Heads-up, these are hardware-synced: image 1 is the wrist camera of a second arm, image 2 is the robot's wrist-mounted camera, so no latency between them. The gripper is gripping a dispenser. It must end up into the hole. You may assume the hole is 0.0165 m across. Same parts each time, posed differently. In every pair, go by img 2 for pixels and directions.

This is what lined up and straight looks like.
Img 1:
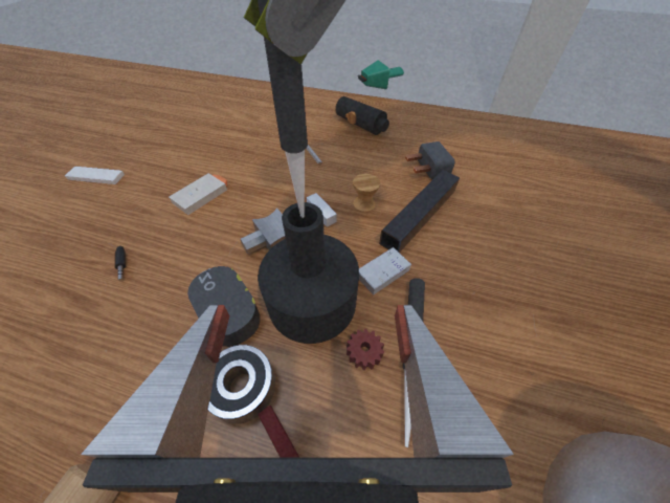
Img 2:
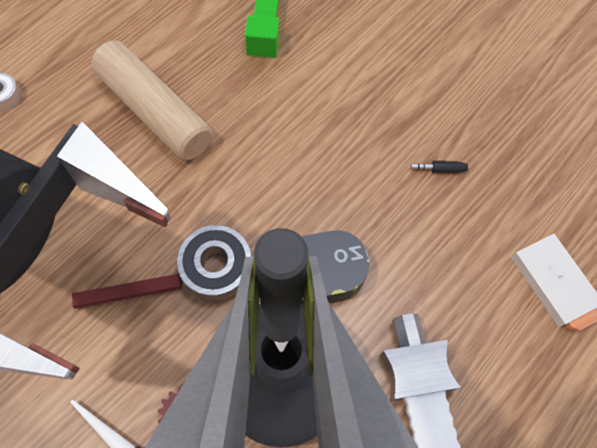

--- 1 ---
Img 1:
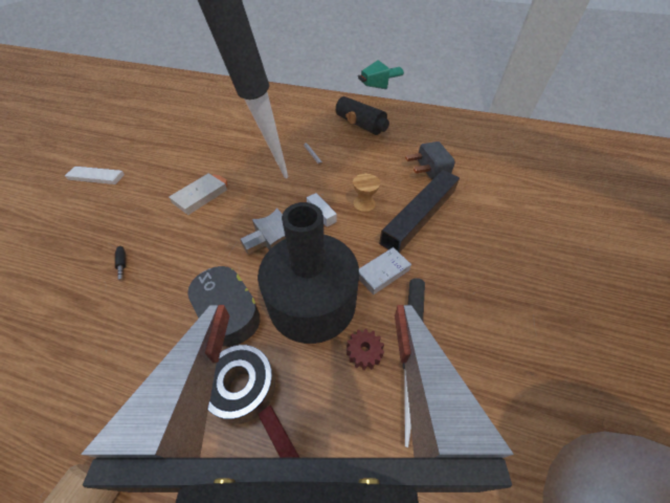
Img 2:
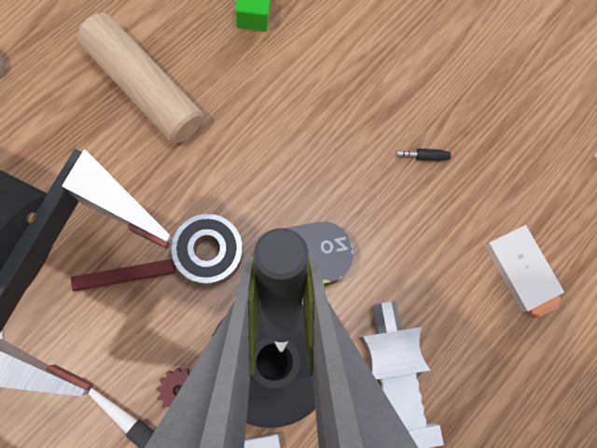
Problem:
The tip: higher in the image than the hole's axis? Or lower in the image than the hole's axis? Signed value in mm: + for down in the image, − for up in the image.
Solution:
-5
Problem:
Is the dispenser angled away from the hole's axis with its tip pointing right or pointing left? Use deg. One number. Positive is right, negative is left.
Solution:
2.8
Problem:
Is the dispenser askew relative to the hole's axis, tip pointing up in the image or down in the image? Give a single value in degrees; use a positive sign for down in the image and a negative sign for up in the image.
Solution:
10.0
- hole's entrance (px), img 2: (274, 361)
